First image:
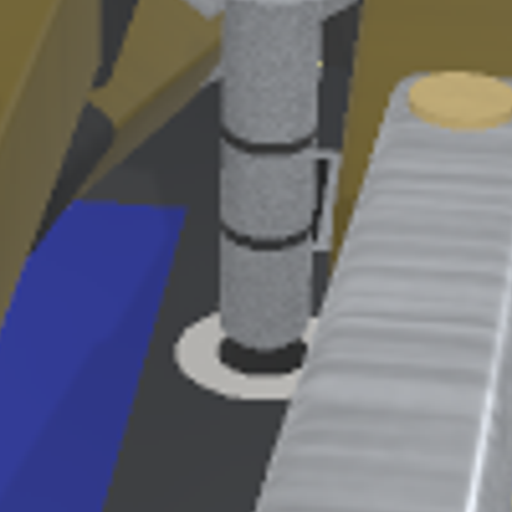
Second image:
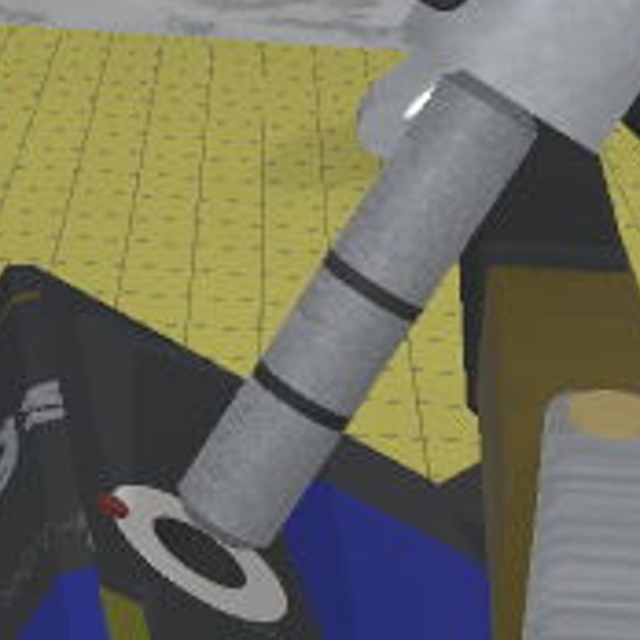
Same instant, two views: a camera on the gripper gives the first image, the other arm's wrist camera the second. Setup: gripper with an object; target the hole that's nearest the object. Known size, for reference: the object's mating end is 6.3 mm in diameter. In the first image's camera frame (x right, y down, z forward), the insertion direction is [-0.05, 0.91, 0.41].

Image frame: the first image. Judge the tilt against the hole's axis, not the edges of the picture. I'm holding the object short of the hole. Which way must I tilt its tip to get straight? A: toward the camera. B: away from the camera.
A
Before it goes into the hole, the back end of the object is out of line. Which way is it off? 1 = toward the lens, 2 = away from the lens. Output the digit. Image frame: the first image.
1
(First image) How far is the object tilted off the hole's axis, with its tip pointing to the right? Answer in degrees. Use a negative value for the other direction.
0
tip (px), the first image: (263,331)
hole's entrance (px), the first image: (263,352)
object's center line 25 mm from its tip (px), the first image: (272,21)
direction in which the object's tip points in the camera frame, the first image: [-0.04, 0.87, 0.49]
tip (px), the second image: (216,527)
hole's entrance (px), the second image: (199,552)
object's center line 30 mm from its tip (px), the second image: (499,90)
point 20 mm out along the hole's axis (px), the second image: (393,278)
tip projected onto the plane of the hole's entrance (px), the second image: (199,551)
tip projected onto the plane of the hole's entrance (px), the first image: (263,353)
